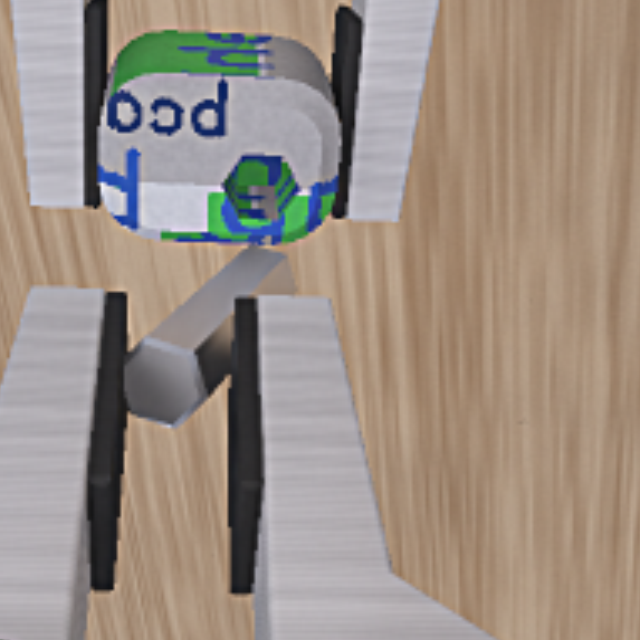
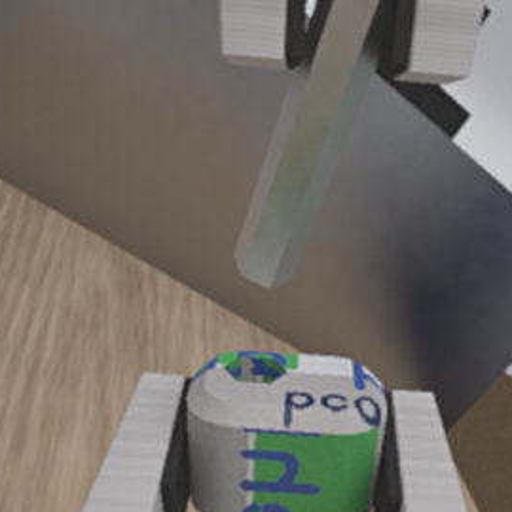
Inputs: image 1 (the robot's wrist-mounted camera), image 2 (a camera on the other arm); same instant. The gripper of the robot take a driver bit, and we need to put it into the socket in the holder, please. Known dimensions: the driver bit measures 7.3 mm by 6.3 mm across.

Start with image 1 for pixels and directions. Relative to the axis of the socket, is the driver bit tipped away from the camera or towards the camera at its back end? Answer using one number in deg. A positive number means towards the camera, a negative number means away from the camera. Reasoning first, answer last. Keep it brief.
Tip at (262, 279)
30 mm back along its center line: (165, 378)
If it were straight, that would be at (277, 462)
The difference has a component of 79.2 px towards the camera
At about 11.26 px/mm, that's 79.2 / 11.26 = 7.0 mm
Its back end leans asin(7.0 / 30) = 13° that way, so its tip points away from the camera
=> 13
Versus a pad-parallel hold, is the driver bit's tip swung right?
yes
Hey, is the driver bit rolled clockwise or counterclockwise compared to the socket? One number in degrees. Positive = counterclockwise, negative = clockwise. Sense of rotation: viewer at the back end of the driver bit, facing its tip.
-9
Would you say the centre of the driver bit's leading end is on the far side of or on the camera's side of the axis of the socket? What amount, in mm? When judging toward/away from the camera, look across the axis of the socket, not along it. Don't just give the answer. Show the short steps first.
Image 1: tip at (262, 279), socket at (261, 187)
Image 2: tip at (260, 271), socket at (255, 369)
Let g be the gap along the axis, d the offset away from image 1's camera, and s the offset to the right in image 1
s ≈ -0.7 mm
In image 1 it looks 8.5 mm out along the axis: 0.39 g + 0.92 d + 0.01 s = 8.5
In image 2 it looks 11.5 mm out along the axis: 0.89 g + 0.45 d - 0.04 s = 11.5
Solving: g = 10.5 mm, d = 4.8 mm
=> far side, 4.8 mm
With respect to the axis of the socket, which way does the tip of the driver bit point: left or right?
right
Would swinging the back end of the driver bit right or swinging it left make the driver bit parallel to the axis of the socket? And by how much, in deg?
right, 15°
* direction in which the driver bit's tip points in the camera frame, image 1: [0.24, -0.37, 0.90]
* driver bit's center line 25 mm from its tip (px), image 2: (340, 51)
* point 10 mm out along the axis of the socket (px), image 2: (258, 290)
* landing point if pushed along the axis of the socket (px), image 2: (258, 352)
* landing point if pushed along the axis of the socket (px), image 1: (258, 232)
